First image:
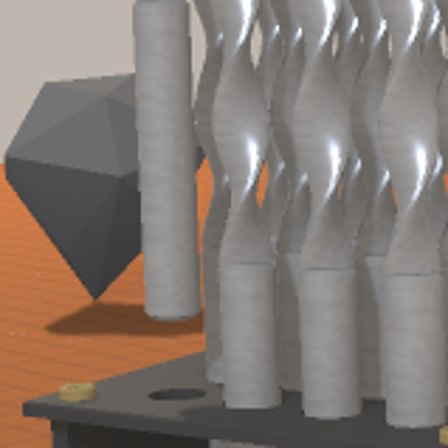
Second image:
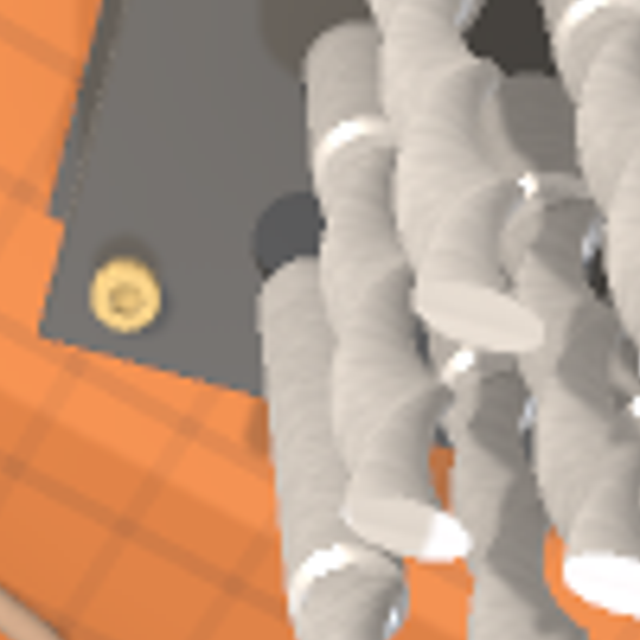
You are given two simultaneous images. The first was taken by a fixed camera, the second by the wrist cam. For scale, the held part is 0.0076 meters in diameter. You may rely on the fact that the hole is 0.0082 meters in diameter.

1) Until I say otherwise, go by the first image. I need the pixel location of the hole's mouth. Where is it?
[177, 394]
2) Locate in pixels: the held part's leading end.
[173, 316]
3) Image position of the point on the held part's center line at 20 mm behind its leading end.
[167, 171]
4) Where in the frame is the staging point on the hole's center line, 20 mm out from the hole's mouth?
[170, 250]
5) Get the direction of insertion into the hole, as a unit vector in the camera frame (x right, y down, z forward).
[0.05, 0.98, 0.21]
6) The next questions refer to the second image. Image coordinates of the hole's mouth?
[307, 244]
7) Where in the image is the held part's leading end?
[311, 303]
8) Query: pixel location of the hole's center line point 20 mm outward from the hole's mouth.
[315, 356]
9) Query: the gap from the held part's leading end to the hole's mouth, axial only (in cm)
1.1
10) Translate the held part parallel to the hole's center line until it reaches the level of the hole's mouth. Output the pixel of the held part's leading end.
[307, 243]
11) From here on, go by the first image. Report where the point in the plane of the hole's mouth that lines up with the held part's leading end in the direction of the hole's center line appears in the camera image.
[177, 394]
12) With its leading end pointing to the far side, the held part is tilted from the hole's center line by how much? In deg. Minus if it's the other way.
+2.9
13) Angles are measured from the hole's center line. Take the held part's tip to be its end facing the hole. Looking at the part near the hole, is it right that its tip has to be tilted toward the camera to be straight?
Yes
